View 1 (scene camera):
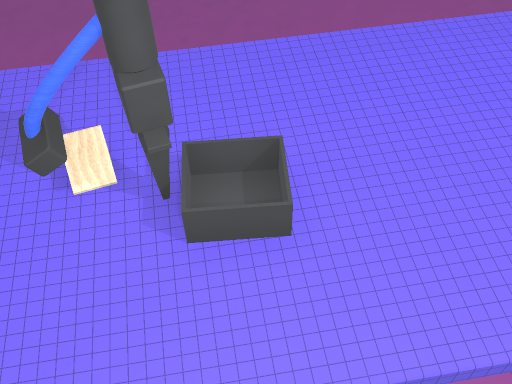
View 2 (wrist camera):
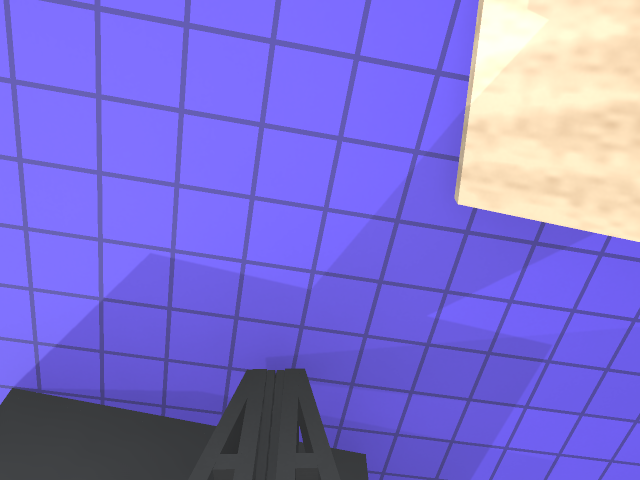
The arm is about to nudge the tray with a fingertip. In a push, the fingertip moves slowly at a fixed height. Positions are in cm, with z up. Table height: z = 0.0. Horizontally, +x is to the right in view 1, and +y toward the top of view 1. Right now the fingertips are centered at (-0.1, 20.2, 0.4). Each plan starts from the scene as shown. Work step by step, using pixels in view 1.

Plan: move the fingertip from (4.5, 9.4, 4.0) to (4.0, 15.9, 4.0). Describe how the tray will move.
Center of mass: (236, 191)
Path: (197, 260) to (197, 205)
Looking along the push, its line passes 3.9 cm left of the center of mass.
Pushing on the left turns it clockwise.
Answer: It slides, and turns clockwise by about 15° (seen from above).

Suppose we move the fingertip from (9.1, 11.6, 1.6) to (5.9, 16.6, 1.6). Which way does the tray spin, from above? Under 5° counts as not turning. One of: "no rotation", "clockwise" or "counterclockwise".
Center of mass: (236, 191)
Path: (248, 254) to (218, 213)
Looking along the push, its line passes 2.8 cm left of the center of mass.
Pushing on the left turns it clockwise.
Answer: clockwise

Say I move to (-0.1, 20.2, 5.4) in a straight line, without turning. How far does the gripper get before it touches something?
Path of the gripper's tip: (165, 194) to (157, 163)
Height above the table: 0.4 cm to 5.4 cm
Nothing is in the way.
Answer: All the way
